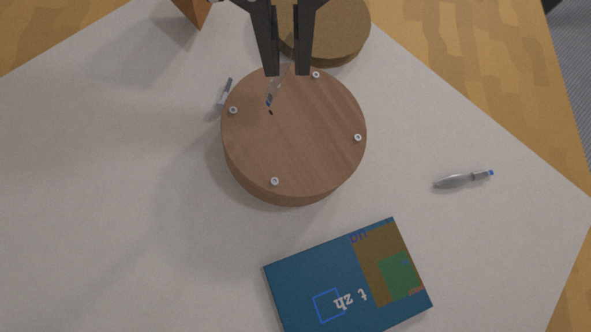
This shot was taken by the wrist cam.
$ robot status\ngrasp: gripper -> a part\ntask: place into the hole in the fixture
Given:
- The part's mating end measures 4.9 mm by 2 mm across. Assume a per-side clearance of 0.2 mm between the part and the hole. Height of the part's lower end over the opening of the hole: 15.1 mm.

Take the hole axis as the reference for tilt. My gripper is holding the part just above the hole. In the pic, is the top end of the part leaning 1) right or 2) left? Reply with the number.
1
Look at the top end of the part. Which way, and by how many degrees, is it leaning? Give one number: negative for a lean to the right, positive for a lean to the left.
-7°
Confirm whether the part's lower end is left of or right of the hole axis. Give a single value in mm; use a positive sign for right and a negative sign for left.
-3
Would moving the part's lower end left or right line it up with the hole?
Right
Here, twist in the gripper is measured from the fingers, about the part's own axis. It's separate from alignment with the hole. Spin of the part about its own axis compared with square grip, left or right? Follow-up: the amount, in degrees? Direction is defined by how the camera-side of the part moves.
Unclear from this view: somewhere between 2° left and 38° right. A closer look or another angle would help.
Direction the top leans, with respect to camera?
Away from the camera.
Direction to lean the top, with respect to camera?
Toward the camera.
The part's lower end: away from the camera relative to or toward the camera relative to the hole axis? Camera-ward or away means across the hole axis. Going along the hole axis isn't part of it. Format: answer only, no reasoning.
Toward
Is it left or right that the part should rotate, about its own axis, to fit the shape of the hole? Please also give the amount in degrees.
Unclear from this view: somewhere between 8° left and 32° right. I'd look again from closer, or from another side.
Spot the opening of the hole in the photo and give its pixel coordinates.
(270, 112)
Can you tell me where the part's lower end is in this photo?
(267, 104)
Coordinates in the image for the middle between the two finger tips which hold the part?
(287, 59)
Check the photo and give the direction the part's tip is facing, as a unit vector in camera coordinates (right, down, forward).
[-0.29, 0.42, 0.86]
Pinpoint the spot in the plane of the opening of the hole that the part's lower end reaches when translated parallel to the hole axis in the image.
(265, 114)
